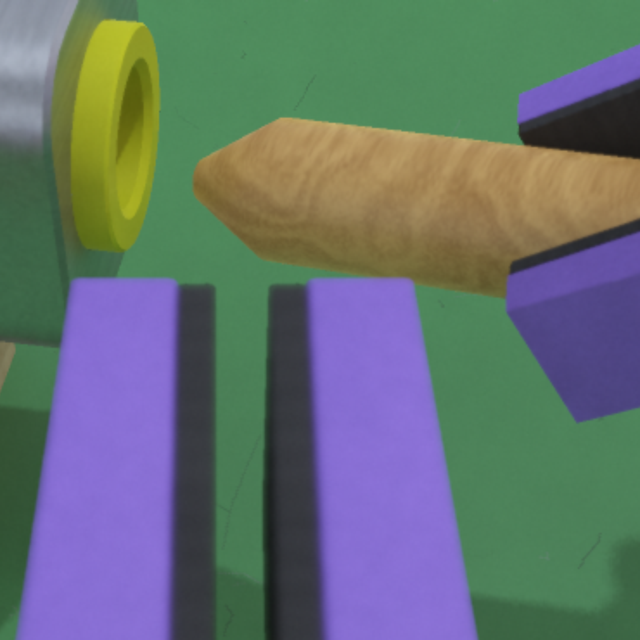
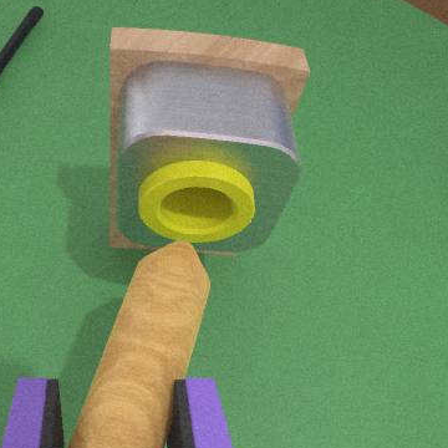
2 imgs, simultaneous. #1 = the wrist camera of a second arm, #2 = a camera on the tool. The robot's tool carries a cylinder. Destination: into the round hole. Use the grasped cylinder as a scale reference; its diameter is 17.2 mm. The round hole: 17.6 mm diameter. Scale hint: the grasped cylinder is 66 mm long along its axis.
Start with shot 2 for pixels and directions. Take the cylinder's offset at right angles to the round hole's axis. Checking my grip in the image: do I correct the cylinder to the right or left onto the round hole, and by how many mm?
Right, 3.4 mm
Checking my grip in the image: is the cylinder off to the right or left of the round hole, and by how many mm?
Left, 3.4 mm
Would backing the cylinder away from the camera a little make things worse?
Yes
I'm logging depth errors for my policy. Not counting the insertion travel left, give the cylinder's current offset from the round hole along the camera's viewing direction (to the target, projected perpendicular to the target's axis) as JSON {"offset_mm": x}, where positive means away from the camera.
{"offset_mm": 2.2}
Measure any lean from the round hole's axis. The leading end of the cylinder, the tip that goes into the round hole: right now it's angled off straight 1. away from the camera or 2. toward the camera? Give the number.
1
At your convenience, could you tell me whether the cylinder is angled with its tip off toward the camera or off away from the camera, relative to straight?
Away
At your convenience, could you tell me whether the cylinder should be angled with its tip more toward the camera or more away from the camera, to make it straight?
Toward
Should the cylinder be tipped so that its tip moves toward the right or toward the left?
Its tip should move toward the left.
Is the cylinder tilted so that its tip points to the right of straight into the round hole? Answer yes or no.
yes
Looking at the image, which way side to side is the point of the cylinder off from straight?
Right
